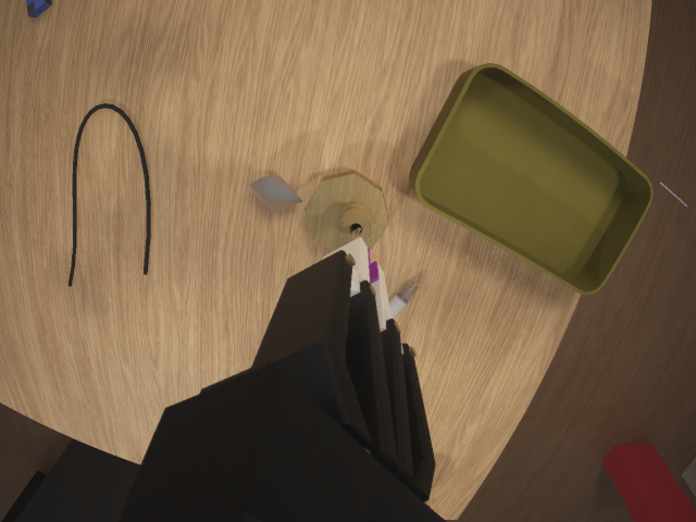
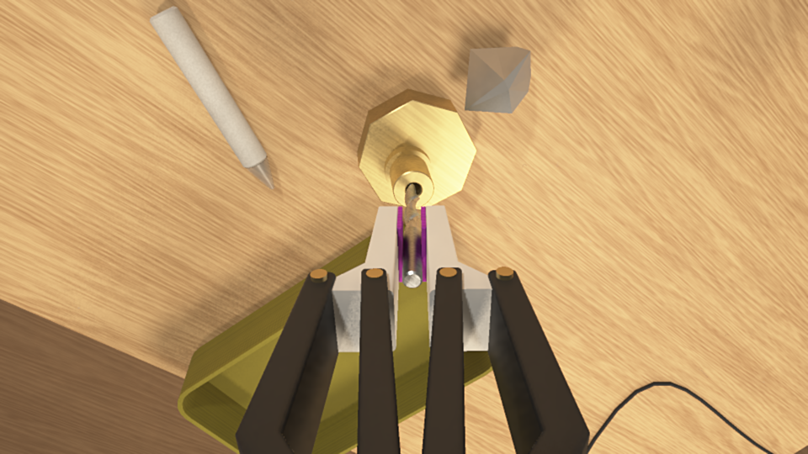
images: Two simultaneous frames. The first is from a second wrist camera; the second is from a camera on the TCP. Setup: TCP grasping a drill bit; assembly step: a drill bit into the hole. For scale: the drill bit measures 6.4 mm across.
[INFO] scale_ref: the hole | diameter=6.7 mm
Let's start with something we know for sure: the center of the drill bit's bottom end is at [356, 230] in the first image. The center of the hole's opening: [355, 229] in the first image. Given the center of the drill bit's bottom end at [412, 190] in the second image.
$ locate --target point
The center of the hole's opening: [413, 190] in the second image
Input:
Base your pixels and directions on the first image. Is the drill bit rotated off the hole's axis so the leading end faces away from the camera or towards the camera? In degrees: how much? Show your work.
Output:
Leading end at [356, 230]
10 mm back along its center line: [356, 238]
If it were straight, that would be at [356, 235]
The difference has a component of 2.2 px away from the camera
At about 1.72 px/mm, that's 2.2 / 1.72 = 1.3 mm
Its rear end leans asin(1.3 / 10) = 7° that way, so its leading end points towards the camera
Answer: towards, 7°
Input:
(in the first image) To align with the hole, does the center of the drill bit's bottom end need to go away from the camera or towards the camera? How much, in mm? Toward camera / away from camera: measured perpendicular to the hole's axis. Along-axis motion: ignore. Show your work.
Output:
The first image: leading end at [356, 230], hole at [355, 229]
The second image: leading end at [412, 190], hole at [413, 190]
Let g be the gap along the axis, d the offset away from the first image's camera, and s the offset to the right in the first image
s ≈ 0.3 mm
In the first image it looks 0.7 mm out along the axis: 0.28 g + 0.96 d = 0.7
In the second image it looks 0.0 mm out along the axis: 0.47 g - 0.64 d + 0.61 s = 0.0
Solving: g = 0.4 mm, d = 0.6 mm
Answer: towards, 0.6 mm
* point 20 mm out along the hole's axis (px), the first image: [355, 240]
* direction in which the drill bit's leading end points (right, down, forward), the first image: [0.01, -0.47, 0.88]
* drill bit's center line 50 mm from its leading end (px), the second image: [412, 251]
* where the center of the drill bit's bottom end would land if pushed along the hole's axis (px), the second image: [412, 190]
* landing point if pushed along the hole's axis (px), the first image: [356, 230]
